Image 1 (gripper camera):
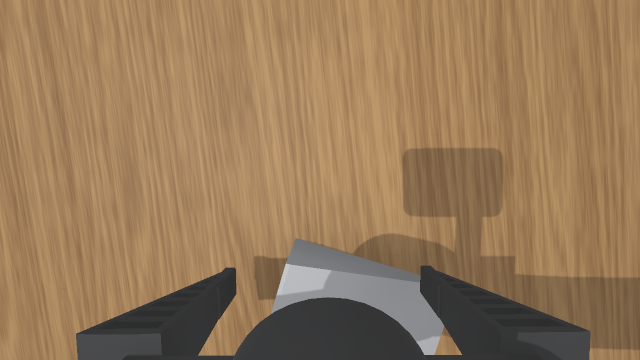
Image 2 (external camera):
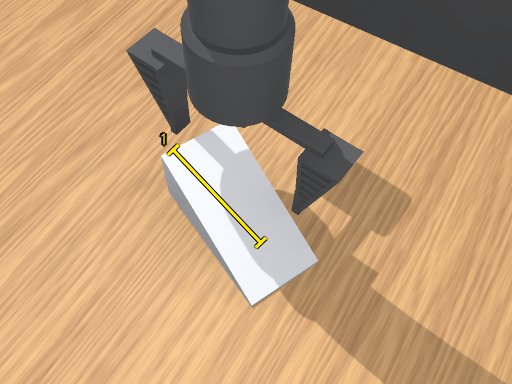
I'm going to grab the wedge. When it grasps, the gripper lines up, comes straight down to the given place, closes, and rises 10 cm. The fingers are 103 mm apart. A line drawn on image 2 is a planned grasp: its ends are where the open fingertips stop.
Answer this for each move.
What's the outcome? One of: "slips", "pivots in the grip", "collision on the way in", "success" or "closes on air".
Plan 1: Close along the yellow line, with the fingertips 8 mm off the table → collision on the way in
